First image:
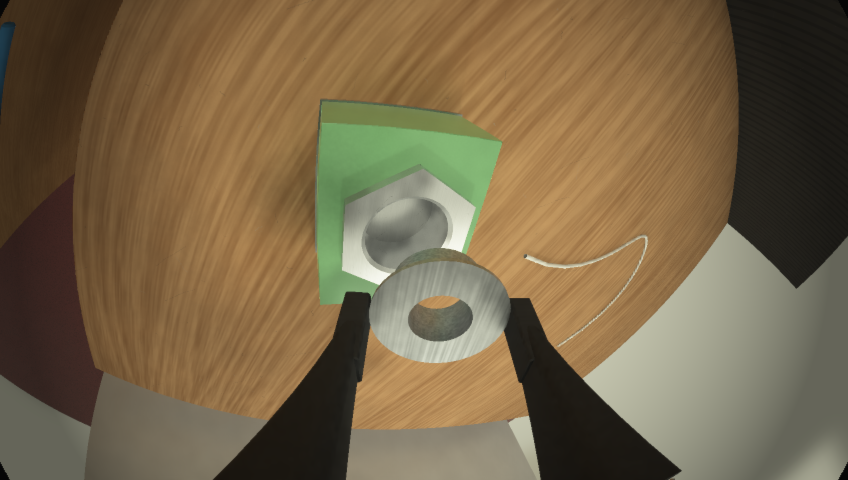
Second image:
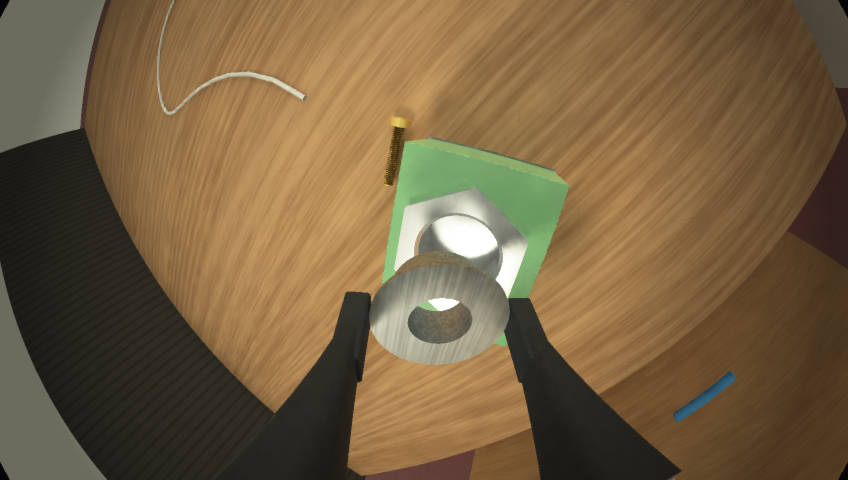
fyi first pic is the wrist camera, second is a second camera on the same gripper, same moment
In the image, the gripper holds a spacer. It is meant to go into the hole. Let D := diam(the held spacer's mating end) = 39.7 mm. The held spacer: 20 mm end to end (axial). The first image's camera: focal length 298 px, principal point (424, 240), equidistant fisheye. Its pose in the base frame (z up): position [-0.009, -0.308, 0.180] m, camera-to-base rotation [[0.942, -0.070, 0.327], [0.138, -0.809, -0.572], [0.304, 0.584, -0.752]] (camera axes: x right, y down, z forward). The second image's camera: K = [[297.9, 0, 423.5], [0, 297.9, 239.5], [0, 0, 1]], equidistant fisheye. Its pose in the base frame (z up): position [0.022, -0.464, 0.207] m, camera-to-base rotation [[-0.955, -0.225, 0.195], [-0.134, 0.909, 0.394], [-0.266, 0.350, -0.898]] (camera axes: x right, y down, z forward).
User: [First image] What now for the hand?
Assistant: Tilt the spacer's back end 13 degrees right and 13 degrees farther from the camera, pivoting on its leading end. Shift the spacer 2.4 mm left. Then slide it straight in.
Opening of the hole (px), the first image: (408, 238)
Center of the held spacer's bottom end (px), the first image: (437, 287)
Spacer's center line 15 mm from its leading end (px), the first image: (439, 311)
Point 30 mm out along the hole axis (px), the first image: (427, 278)
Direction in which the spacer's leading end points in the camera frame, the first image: [-0.02, -0.49, 0.87]
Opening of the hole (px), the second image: (457, 256)
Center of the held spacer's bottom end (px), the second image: (437, 290)
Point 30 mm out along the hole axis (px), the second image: (446, 283)
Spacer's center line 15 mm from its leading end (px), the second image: (439, 314)
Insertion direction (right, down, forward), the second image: [0.27, -0.35, 0.90]
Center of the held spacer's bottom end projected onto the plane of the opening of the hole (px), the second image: (452, 256)
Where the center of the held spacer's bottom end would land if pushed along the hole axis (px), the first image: (413, 238)
